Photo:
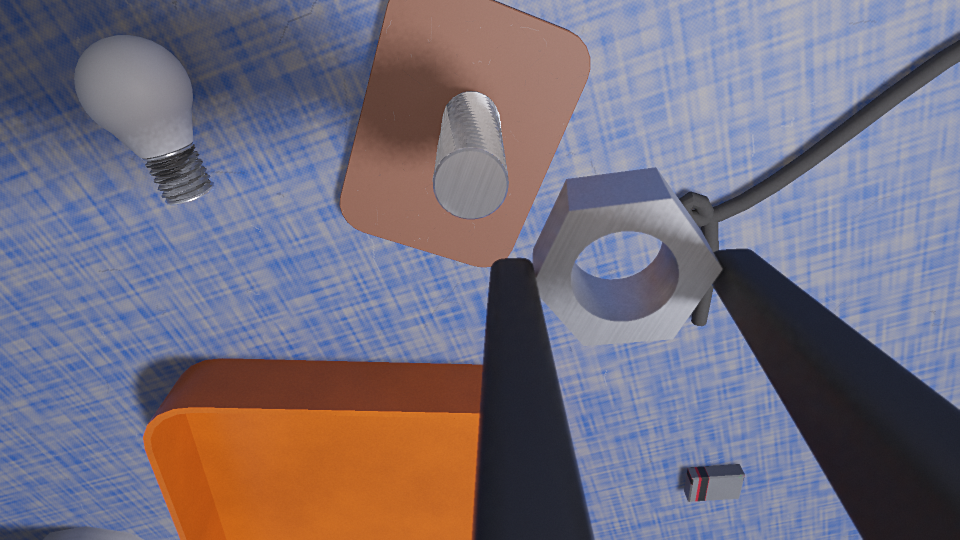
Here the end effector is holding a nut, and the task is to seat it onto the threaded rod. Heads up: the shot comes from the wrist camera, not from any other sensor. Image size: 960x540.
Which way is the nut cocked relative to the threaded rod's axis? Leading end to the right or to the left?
right
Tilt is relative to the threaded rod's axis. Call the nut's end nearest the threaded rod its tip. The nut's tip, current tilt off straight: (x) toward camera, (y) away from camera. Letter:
y
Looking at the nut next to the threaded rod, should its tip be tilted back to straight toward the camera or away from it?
Its tip should be tilted back toward the camera.
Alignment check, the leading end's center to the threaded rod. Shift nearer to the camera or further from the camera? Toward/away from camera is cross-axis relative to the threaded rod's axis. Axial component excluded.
nearer
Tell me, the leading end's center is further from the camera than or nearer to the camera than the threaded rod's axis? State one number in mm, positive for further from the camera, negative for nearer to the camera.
11
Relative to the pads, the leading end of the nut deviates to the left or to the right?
right
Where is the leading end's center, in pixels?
(614, 239)
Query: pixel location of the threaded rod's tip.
(470, 185)
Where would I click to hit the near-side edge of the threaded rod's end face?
(460, 152)
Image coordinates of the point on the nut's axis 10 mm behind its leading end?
(621, 267)
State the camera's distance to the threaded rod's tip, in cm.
11.1 cm
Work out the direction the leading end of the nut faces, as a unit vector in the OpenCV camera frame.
[0.10, -0.51, 0.86]
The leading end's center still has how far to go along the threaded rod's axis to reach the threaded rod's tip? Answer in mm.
16 mm
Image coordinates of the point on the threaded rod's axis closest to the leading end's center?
(470, 220)
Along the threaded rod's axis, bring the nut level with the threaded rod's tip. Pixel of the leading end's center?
(597, 203)
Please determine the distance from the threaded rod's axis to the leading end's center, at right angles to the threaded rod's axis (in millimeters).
26
